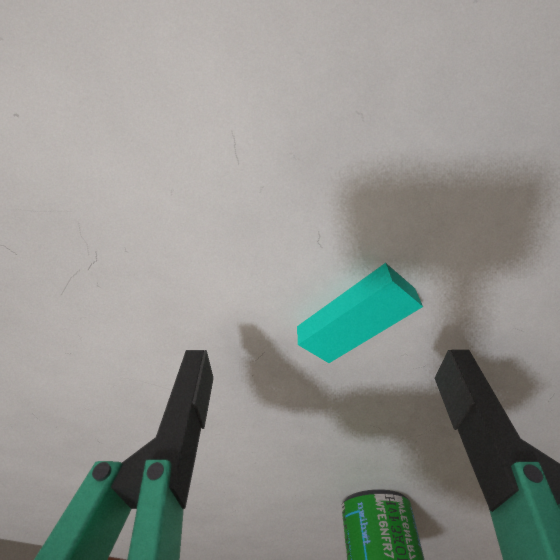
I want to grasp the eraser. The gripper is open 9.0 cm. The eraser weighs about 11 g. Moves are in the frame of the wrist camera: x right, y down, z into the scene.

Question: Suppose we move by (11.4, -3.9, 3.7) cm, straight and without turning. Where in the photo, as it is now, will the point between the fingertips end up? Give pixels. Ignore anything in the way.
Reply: (542, 267)

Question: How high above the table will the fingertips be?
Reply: -2.1 cm

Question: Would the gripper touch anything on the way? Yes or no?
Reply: Yes

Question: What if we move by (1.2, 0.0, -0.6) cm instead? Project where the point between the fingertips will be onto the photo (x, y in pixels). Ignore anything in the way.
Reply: (359, 368)

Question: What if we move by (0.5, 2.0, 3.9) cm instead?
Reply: (324, 383)

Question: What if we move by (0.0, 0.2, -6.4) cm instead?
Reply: (365, 448)

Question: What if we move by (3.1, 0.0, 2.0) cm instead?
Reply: (387, 353)
